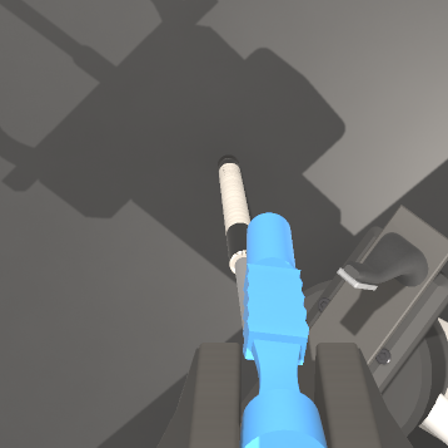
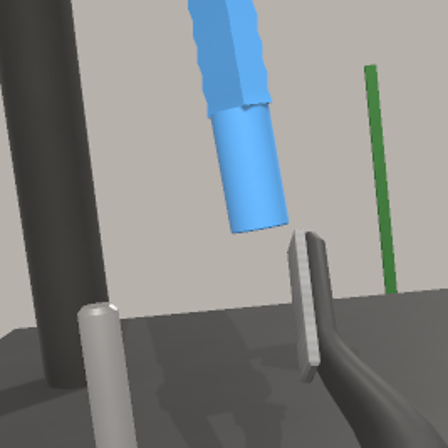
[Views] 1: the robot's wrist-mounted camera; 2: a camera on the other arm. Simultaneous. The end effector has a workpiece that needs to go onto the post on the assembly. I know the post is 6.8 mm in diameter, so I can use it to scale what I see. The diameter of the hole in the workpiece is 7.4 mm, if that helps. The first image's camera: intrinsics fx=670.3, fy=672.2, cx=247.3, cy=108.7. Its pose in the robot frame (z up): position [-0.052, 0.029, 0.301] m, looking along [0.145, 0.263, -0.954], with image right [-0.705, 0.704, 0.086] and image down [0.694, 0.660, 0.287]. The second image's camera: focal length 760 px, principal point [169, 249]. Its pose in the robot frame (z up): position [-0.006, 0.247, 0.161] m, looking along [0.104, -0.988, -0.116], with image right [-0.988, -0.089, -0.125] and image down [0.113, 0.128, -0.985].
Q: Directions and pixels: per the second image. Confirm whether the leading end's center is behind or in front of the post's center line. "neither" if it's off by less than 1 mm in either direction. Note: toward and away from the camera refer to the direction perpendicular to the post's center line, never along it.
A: behind
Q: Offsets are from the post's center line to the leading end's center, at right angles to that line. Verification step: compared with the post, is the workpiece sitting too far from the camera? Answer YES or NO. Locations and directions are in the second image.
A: YES
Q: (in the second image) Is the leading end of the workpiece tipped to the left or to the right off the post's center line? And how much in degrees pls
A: right, 3°
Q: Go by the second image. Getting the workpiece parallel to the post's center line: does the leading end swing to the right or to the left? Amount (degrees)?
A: left, 3°
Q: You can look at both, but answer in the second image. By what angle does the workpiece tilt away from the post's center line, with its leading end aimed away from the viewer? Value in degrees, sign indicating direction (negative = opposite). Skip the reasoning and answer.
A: -4
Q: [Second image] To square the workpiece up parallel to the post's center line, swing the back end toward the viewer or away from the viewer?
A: toward
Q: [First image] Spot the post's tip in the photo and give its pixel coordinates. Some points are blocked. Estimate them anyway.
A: [256, 342]
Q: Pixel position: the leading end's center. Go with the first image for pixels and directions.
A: [268, 232]
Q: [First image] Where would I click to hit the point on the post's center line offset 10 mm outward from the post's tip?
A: [260, 365]
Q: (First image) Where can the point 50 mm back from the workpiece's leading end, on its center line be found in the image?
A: [276, 356]
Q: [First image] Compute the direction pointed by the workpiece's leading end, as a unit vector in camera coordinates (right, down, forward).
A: [0.00, -0.29, 0.96]
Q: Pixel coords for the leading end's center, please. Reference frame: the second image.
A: [260, 228]
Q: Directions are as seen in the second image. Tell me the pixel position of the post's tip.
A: [96, 305]
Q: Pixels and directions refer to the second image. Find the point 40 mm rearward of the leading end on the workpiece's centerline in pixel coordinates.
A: [223, 22]
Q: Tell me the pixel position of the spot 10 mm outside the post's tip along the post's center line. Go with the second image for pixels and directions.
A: [88, 246]
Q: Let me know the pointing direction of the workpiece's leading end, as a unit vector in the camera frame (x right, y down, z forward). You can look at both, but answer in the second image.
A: [0.18, 0.98, 0.05]
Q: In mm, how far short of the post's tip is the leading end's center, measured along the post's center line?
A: 7.0 mm
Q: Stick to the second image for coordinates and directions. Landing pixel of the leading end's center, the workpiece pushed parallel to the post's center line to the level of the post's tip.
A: [264, 264]
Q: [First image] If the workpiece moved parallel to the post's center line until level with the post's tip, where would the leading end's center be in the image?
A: [265, 220]
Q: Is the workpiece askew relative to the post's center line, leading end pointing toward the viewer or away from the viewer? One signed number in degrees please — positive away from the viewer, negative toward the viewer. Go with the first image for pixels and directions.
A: 1
